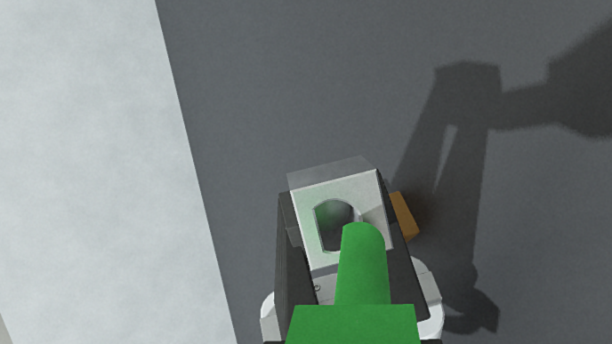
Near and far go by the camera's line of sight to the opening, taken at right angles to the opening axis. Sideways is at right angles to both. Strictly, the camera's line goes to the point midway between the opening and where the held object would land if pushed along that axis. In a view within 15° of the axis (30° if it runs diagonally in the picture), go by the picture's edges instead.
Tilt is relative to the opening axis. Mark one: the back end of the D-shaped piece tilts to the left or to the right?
left

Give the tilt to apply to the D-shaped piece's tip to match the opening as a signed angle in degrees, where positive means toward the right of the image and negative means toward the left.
-11°

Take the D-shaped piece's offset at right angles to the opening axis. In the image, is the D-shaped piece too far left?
No

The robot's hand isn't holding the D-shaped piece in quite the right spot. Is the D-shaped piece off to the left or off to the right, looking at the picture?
It's off to the right.

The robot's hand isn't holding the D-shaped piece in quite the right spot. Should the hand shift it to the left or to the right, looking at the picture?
It should shift it to the left.

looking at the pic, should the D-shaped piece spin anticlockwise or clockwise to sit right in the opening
anticlockwise

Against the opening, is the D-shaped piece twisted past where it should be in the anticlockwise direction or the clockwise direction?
clockwise

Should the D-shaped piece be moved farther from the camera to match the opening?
No

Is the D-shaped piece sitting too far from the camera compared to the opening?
Yes

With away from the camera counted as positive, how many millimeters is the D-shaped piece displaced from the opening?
10 mm
